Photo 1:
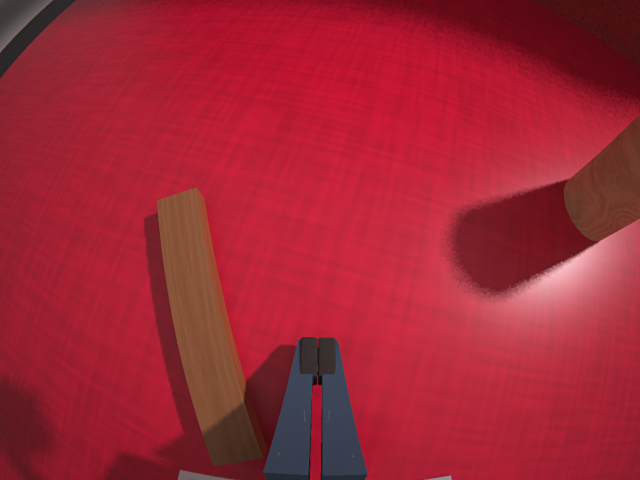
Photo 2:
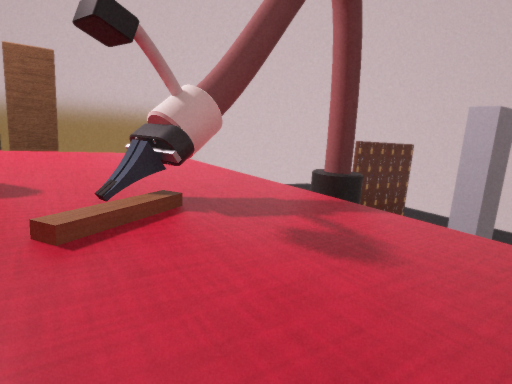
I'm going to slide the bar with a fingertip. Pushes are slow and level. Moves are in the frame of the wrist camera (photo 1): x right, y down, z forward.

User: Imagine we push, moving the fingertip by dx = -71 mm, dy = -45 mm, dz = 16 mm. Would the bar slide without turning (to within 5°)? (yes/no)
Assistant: no

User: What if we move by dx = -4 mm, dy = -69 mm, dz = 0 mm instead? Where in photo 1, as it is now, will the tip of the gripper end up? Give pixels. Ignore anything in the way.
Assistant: [308, 194]
